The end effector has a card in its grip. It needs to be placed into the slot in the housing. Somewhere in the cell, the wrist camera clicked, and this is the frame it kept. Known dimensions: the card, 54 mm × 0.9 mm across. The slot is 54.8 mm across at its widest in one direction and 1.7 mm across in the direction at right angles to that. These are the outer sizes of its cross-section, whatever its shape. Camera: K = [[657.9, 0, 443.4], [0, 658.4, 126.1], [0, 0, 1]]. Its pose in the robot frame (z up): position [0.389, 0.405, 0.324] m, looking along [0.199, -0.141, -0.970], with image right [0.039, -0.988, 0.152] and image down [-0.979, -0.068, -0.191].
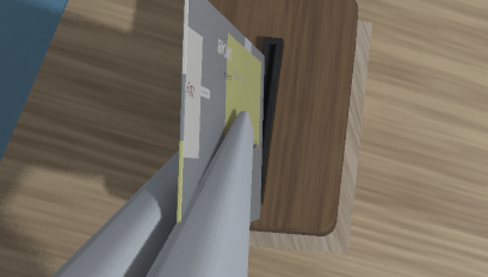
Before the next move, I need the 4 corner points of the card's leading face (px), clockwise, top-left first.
[261, 59], [264, 60], [260, 214], [257, 214]
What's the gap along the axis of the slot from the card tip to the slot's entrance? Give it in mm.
Can't tell exactly from nearly end-on: roughly 0 to 20 mm. A look from the side would settle it.
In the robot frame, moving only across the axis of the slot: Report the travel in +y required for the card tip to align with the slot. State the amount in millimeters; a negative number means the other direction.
1.5
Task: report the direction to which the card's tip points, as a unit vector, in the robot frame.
[0.13, -0.06, -0.99]
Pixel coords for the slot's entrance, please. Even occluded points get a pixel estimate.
[262, 117]
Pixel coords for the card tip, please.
[261, 136]
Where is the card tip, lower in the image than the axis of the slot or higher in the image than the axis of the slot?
lower
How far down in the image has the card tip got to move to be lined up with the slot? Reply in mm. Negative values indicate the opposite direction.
-8.7
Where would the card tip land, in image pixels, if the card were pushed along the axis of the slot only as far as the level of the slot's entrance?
[264, 142]
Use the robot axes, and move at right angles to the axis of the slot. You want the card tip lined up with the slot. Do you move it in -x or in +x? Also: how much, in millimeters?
+x, 8.6 mm
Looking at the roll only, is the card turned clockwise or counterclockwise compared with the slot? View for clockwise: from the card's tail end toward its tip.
counterclockwise
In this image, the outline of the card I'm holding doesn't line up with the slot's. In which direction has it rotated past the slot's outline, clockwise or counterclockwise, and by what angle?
Counterclockwise, 5°.
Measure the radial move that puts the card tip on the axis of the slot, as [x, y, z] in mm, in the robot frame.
[8.6, 1.5, 0.0]
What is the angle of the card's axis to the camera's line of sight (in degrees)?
11°
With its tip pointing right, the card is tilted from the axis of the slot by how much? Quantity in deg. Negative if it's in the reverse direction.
3
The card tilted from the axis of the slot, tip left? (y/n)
no
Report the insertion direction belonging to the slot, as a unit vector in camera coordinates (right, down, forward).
[-0.15, 0.19, 0.97]
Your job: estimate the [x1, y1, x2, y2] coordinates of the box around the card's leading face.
[257, 59, 264, 214]
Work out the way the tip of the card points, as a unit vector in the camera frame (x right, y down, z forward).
[-0.09, 0.07, 0.99]
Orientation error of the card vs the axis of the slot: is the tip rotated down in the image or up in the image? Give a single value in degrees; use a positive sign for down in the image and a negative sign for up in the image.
-7
